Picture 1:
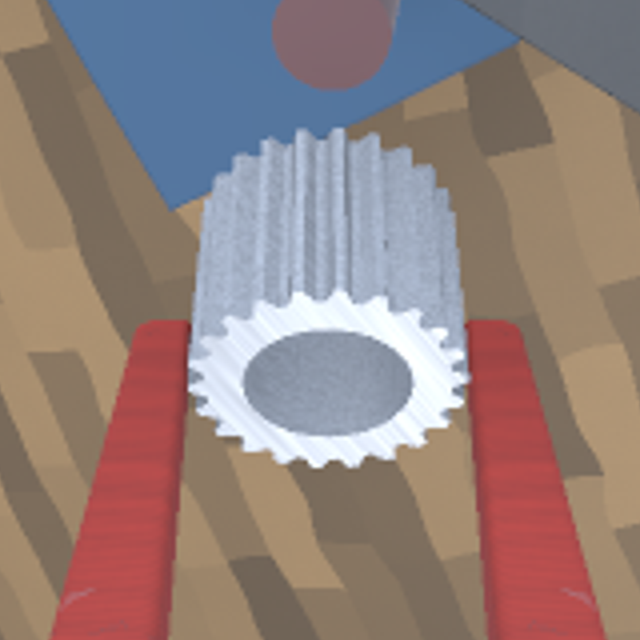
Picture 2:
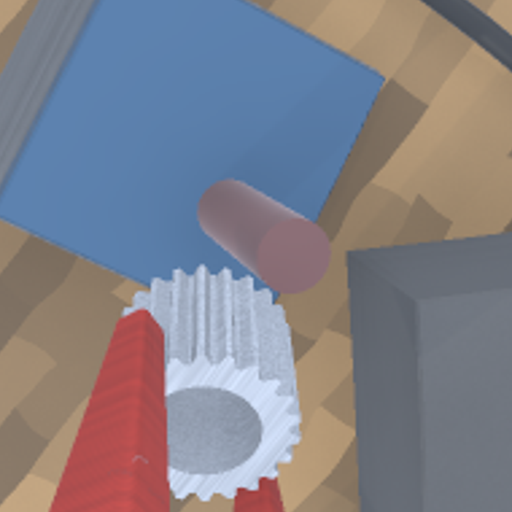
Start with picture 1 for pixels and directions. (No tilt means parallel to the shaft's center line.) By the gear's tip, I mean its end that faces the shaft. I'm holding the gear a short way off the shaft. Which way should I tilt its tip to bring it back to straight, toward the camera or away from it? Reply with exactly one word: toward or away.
away
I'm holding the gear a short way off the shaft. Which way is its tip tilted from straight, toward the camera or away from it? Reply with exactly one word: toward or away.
toward
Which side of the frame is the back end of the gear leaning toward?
Right
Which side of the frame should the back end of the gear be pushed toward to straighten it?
Left
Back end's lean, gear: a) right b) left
a
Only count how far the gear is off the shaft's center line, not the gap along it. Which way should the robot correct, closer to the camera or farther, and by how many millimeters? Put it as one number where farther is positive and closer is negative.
-19 mm
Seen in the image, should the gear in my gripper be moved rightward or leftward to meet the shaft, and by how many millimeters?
Leftward, 6 mm
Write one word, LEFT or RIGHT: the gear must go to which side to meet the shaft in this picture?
LEFT
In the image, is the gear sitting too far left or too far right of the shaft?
Right
